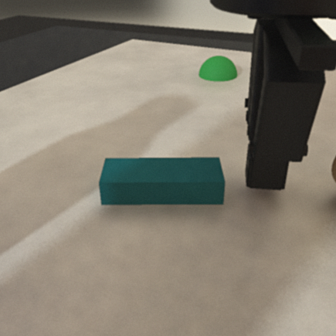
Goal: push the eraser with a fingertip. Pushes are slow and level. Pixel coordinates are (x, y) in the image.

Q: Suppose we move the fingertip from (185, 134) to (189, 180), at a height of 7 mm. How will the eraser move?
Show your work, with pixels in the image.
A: In the image, it goes mostly down.
The center of mass is at (162, 180).
The push's line passes right of the center of mass.
Pushing down, right of the center of mass, turns it clockwise.
Answer: It slides, and turns clockwise by about 40° (seen from above).
